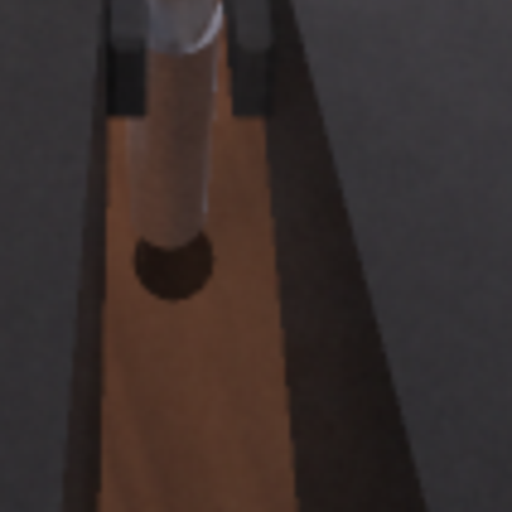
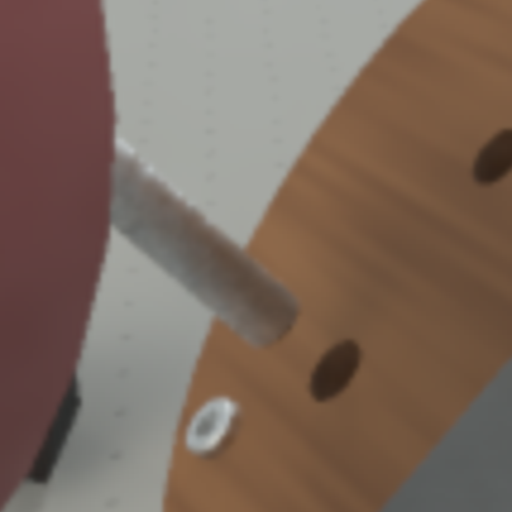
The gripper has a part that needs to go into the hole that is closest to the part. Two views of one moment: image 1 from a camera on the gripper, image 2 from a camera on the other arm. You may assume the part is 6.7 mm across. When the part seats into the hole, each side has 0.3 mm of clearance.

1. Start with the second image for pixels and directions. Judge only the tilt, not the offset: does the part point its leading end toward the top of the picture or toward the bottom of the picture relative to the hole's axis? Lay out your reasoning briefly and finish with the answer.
Leading end at (278, 325)
20 mm back along its center line: (139, 203)
If it were straight, that would be at (129, 221)
The difference has a component of 20.5 px toward the top of the picture
At about 10.53 px/mm, that's 20.5 / 10.53 = 1.9 mm
Its rear end leans asin(1.9 / 20) = 5° that way, so its leading end points toward the bottom of the picture
Final answer: Down
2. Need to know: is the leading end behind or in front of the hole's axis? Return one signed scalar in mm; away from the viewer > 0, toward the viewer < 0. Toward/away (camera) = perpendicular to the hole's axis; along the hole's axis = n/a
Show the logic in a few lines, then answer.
The second image: leading end at (278, 325), hole at (334, 370)
The first image: leading end at (167, 213), hole at (173, 259)
Let g be the gap along the axis, d the offset away from the second image's camera, and s the offset downward in the second image
s ≈ -0.5 mm
In the second image it looks 7.4 mm out along the axis: 0.85 g + 0.53 d = 7.4
In the first image it looks 3.7 mm out along the axis: 0.3 g + 0.94 d - 0.18 s = 3.7
Solving: g = 7.9 mm, d = 1.3 mm
Final answer: 1.3
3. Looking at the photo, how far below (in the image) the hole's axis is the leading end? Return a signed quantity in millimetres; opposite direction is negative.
-0.5
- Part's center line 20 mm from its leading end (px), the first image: (171, 104)
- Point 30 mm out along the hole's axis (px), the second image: (113, 217)
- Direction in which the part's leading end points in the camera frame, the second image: [0.55, 0.62, 0.56]
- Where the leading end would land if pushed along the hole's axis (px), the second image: (332, 362)
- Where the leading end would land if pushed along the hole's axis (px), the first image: (173, 242)
